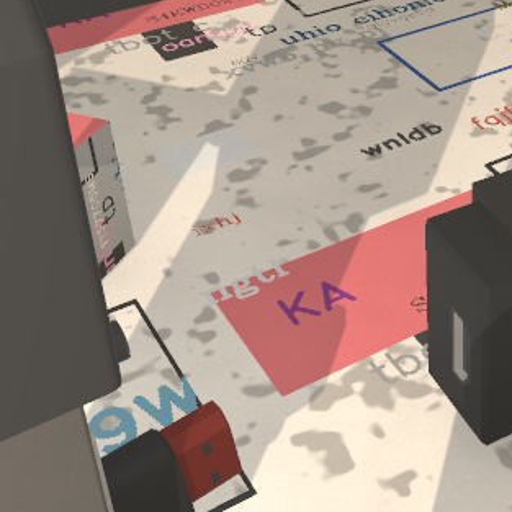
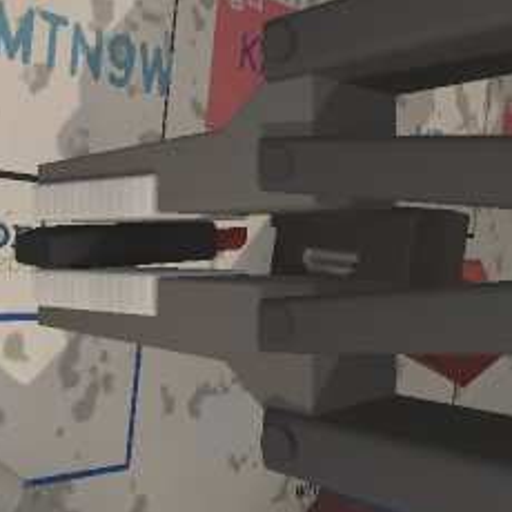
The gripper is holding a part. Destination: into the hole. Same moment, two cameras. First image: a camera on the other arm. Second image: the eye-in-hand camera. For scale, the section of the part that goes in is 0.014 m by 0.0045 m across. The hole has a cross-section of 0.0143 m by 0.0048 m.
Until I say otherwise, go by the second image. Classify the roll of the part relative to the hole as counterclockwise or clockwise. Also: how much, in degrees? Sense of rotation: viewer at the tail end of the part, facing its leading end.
counterclockwise, 5°

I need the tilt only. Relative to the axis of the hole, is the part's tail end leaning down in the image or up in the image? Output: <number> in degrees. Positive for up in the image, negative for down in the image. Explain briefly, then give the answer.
Leading end at (222,238)
30 mm back along its center line: (106,244)
If it were straight, that would be at (114,218)
The difference has a component of 27.7 px down in the image
At about 5.56 px/mm, that's 27.7 / 5.56 = 5.0 mm
Its tail end leans asin(5.0 / 30) = 10° that way, so its leading end points up in the image
So: -10

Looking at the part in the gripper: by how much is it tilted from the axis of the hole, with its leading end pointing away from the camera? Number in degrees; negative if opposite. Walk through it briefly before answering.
Leading end at (222,238)
30 mm back along its center line: (106,244)
If it were straight, that would be at (114,218)
The difference has a component of 5.0 px farther from the camera
At about 3.72 px/mm, that's 5.0 / 3.72 = 1.3 mm
Its tail end leans asin(1.3 / 30) = 2° that way, so its leading end points closer to the camera
So: -2

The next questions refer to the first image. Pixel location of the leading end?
(229,439)

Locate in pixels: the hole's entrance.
(460,349)

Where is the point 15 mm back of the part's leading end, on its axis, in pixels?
(138,495)

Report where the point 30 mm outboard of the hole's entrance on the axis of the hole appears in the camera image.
(297,418)

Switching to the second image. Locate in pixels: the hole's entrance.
(329,261)

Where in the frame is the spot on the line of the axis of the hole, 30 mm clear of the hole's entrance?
(250,246)

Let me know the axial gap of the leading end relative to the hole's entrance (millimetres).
40.9 mm

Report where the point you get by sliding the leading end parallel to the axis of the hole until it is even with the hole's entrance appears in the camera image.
(333,260)

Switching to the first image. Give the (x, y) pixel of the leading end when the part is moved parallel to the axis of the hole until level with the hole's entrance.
(459,343)
